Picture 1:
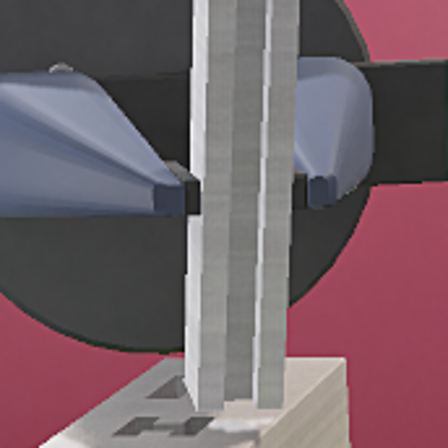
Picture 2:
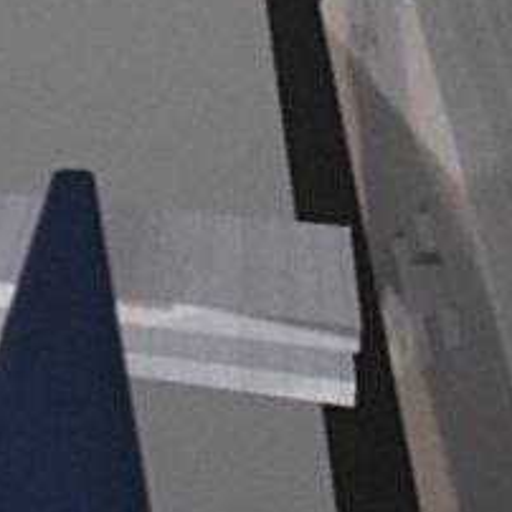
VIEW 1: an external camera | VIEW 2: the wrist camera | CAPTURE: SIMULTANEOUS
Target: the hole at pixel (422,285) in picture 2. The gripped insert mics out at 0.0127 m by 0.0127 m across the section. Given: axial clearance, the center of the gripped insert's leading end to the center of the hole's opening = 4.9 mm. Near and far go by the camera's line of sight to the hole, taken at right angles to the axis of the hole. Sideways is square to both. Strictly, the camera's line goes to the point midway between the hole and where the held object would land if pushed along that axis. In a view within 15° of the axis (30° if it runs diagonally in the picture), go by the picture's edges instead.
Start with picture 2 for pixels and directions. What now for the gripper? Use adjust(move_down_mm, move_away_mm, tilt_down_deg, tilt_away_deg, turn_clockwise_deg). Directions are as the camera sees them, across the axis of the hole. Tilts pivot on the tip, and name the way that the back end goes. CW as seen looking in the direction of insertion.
adjust(-2.8, -10.6, 6, -9, 24)
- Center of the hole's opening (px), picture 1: [163, 426]
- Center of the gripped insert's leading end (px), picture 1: [232, 394]
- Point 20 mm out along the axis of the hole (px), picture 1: [155, 296]
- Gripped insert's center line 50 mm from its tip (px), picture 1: [243, 65]
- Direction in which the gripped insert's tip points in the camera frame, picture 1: [-0.01, 0.93, 0.38]
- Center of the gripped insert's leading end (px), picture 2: [350, 313]
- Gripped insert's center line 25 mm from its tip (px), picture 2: [130, 287]
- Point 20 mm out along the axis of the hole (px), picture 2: [227, 283]
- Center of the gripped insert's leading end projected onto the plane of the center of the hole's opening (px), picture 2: [394, 314]
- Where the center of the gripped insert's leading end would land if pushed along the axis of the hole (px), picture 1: [234, 426]
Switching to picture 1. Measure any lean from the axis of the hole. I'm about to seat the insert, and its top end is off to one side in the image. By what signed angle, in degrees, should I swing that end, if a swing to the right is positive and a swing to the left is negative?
-5°
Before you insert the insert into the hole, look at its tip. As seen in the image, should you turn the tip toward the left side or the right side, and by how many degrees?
The right side, 5 degrees
